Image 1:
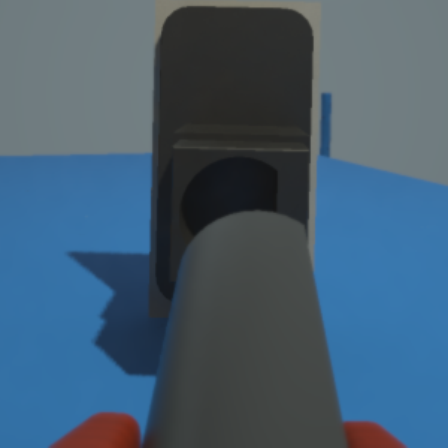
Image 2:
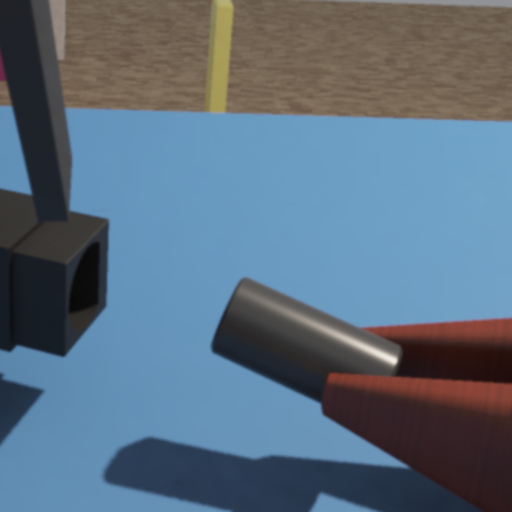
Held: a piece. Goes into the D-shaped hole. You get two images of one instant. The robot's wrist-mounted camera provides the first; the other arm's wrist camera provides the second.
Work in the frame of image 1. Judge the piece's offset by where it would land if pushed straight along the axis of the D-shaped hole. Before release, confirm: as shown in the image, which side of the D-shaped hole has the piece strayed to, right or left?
Right
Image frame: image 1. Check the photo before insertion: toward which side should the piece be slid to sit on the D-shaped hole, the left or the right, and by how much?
The left, 3 mm
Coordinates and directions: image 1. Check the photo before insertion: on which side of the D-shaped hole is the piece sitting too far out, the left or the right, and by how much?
The right, 3 mm
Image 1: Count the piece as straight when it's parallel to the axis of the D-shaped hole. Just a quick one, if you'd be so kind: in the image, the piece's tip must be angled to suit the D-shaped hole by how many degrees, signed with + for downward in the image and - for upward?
+14°
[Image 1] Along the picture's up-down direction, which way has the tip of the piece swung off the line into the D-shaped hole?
Upward
